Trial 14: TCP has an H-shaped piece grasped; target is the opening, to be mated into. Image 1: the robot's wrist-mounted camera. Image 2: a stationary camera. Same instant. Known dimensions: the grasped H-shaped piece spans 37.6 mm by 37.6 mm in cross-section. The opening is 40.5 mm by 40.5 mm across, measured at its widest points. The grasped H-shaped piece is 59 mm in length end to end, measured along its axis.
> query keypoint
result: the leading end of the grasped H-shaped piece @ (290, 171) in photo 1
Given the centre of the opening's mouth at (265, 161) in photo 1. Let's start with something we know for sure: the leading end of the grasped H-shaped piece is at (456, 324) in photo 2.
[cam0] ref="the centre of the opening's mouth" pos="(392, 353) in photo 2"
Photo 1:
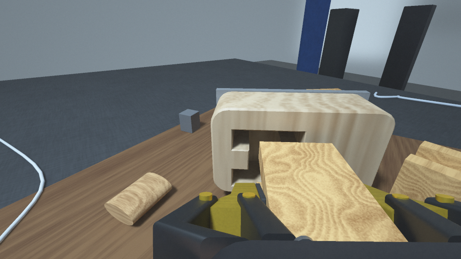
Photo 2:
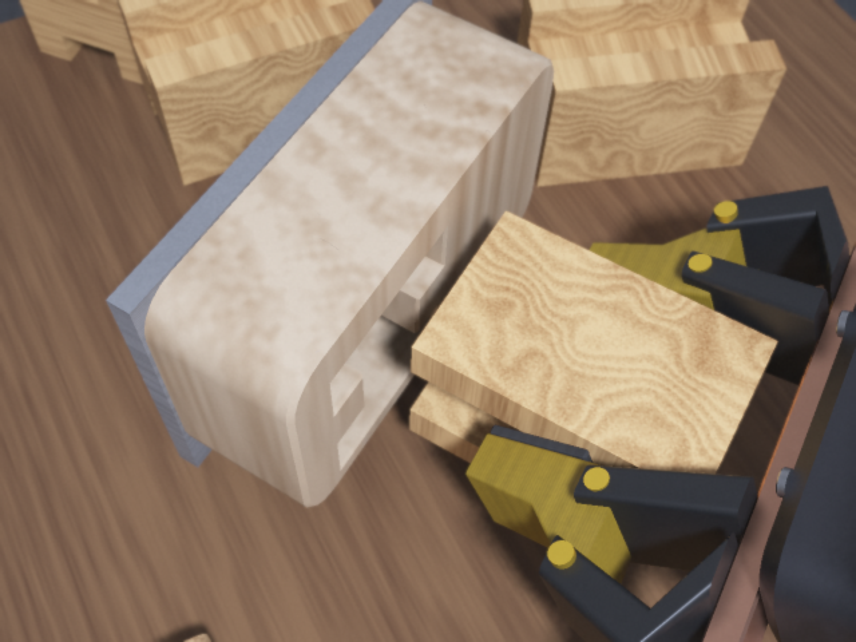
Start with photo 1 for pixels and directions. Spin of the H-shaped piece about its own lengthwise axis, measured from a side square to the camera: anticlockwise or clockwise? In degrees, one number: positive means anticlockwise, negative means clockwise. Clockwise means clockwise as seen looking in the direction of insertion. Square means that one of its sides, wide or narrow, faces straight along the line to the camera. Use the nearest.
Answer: -22
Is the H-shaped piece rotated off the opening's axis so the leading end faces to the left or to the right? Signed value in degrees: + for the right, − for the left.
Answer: -1
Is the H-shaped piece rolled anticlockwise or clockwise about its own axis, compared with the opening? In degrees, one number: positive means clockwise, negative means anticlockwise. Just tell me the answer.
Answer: 0
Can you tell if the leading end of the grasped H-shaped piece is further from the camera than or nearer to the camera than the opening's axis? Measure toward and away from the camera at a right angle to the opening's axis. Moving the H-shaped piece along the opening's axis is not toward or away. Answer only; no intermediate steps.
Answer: Further
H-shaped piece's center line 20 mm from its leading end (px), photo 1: (299, 197)
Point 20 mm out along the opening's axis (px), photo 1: (268, 183)
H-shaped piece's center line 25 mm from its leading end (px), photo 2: (560, 378)
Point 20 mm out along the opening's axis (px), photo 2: (474, 399)
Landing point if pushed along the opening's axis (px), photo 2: (426, 308)
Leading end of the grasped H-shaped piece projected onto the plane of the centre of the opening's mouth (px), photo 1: (288, 163)
